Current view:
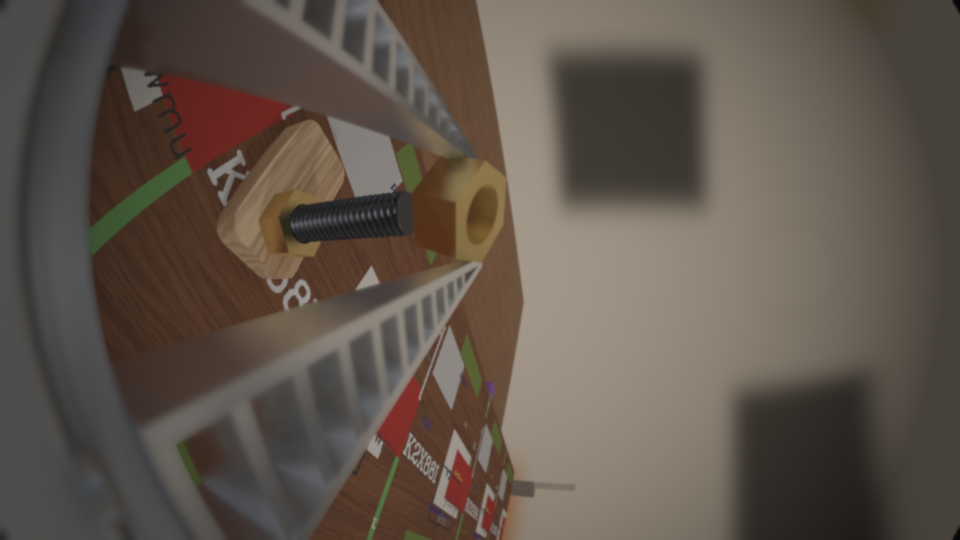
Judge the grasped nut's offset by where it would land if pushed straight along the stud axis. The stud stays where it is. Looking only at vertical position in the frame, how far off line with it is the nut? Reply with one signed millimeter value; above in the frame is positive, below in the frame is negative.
+2.2 mm
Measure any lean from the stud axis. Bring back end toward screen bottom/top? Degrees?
Toward screen top, 15°
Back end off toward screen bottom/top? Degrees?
Toward screen bottom, 15°
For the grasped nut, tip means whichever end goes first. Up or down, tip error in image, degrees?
Up 15°
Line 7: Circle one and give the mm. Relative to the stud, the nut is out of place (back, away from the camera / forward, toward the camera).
Forward, toward the camera, 16.5 mm
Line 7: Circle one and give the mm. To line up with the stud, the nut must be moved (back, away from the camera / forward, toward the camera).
Back, away from the camera, 16.5 mm
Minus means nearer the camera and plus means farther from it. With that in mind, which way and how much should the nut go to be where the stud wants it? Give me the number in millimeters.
+16.5 mm
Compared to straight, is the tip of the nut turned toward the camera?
No
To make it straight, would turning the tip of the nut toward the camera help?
Yes
